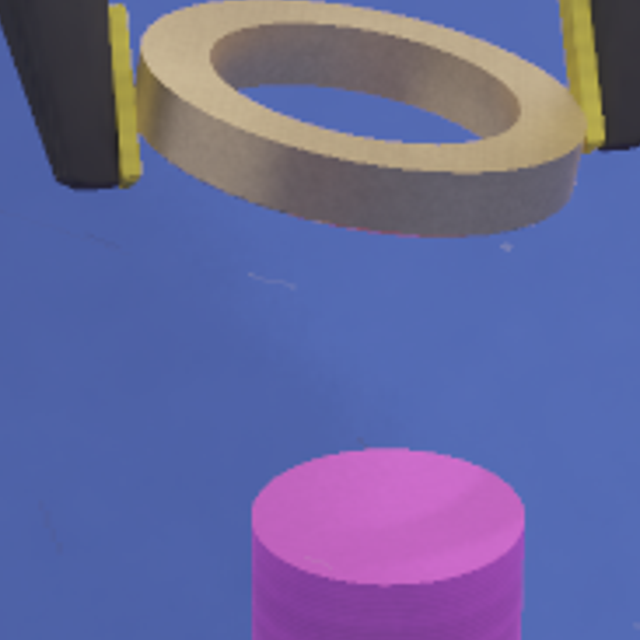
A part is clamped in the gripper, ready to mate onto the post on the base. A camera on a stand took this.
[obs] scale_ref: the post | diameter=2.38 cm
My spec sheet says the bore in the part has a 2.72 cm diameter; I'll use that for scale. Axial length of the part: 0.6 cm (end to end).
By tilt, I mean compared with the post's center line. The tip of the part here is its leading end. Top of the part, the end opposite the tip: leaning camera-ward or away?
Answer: Away

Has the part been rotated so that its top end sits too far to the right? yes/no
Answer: yes

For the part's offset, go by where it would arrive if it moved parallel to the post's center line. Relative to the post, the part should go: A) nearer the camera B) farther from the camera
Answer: A

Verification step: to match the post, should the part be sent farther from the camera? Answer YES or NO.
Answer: NO

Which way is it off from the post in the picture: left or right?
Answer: Left
